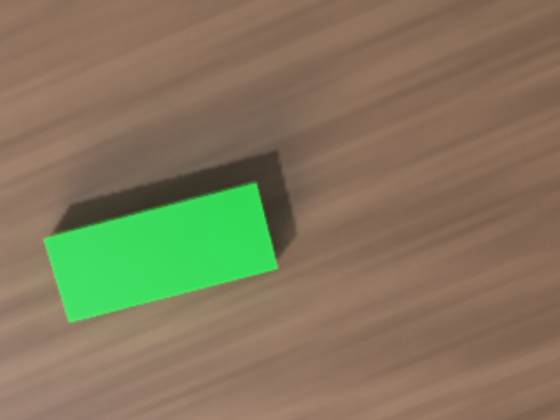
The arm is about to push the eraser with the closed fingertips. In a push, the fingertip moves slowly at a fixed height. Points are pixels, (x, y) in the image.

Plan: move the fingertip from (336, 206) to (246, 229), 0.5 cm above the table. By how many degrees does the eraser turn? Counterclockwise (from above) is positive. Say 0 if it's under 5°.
0
